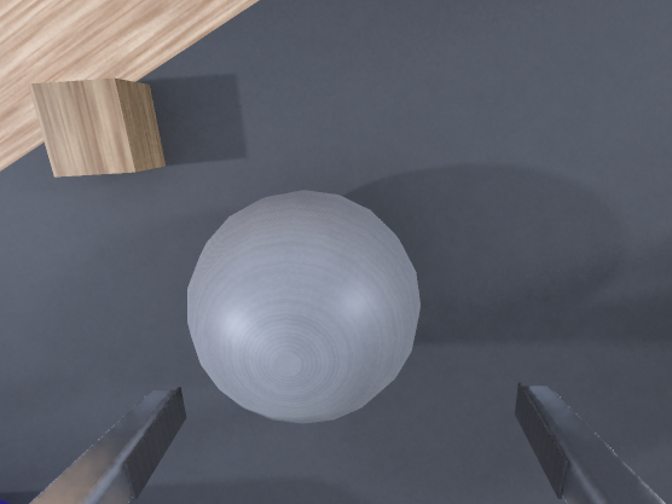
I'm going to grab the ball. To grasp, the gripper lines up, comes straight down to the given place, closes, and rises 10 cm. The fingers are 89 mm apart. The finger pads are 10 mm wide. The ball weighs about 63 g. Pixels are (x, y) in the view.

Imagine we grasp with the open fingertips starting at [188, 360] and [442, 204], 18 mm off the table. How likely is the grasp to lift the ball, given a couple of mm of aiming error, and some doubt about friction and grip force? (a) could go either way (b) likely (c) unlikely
b
